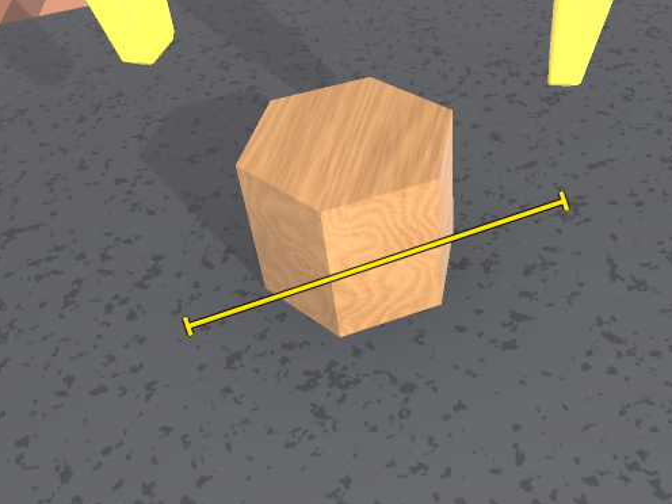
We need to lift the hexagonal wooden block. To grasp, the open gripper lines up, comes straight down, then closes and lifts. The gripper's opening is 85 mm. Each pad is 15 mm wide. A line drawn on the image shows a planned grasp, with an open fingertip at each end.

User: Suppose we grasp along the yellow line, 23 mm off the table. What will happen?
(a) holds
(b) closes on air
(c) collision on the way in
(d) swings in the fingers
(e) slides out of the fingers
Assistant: e
